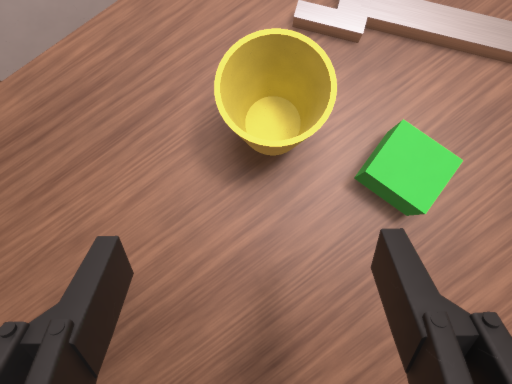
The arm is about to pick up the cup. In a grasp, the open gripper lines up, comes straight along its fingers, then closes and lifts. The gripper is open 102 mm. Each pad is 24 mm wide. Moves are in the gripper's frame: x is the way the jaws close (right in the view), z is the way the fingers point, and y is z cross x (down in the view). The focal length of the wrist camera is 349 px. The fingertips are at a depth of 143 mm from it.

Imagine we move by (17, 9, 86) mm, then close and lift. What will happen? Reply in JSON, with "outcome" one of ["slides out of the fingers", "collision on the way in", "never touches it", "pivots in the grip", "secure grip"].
{"outcome": "slides out of the fingers"}

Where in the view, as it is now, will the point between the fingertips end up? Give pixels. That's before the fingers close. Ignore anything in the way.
(279, 155)

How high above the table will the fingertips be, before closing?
63 mm
